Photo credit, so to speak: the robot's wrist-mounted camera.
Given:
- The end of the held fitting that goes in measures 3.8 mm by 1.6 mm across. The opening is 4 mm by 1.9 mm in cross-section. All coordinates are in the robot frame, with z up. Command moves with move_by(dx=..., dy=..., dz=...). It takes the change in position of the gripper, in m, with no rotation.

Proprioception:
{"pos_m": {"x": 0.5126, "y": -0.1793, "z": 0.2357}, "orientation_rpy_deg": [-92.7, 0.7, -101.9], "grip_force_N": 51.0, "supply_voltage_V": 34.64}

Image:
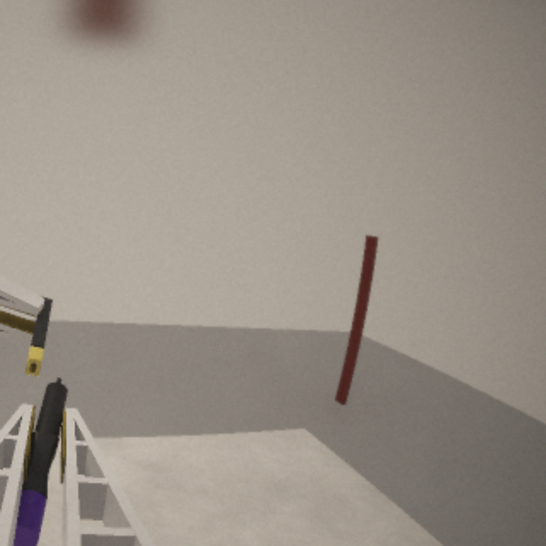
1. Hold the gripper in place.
move_by(dx=0.0000, dy=0.0000, dz=0.0000)
